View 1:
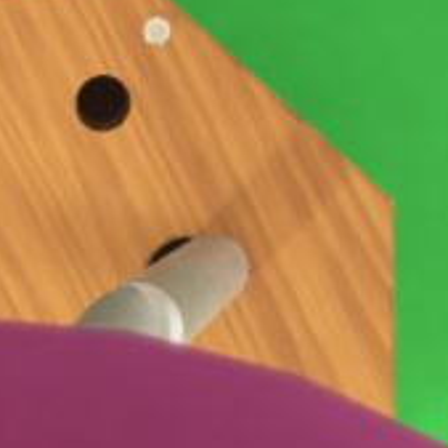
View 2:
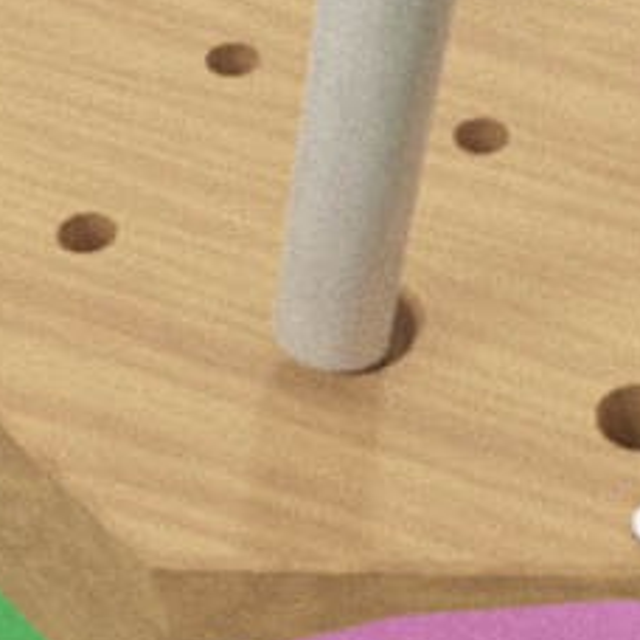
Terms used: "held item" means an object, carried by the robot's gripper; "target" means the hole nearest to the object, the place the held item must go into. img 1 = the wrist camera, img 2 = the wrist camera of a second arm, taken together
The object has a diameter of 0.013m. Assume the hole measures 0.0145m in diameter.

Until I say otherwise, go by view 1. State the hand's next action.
Tilt the object's tail end 15 deg to the right, pivoting on its leading end. Move the object 0.0049 m to the left and 0.0020 m toward the bottom of the picture. Then guide it straight in.
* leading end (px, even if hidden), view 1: (213, 268)
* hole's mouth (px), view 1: (185, 277)
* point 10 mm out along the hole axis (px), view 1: (189, 286)
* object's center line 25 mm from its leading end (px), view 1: (186, 289)
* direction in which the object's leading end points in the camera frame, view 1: [0.36, -0.20, 0.91]
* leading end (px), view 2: (328, 342)
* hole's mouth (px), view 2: (354, 322)
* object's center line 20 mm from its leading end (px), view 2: (354, 190)
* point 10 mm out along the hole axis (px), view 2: (347, 257)
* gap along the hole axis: 0.0015 m
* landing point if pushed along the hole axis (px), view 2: (329, 352)
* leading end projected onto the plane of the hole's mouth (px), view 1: (213, 266)
